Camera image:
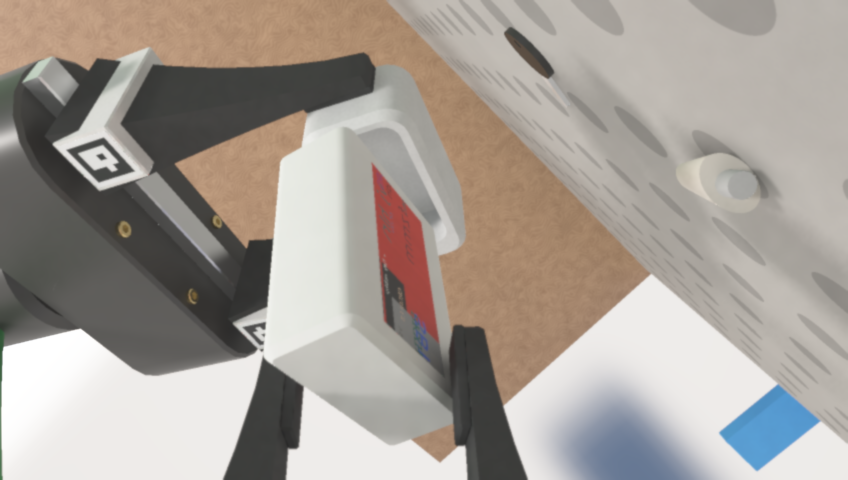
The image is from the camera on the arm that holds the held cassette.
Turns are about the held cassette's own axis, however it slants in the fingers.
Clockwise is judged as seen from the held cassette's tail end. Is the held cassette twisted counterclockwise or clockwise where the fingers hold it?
counterclockwise
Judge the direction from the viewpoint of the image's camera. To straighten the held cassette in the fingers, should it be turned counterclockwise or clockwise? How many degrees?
clockwise, 31.9°
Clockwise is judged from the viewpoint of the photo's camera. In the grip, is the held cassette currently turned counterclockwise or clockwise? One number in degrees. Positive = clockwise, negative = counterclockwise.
-31.9
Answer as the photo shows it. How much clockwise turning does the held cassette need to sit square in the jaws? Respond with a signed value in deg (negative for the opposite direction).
31.9
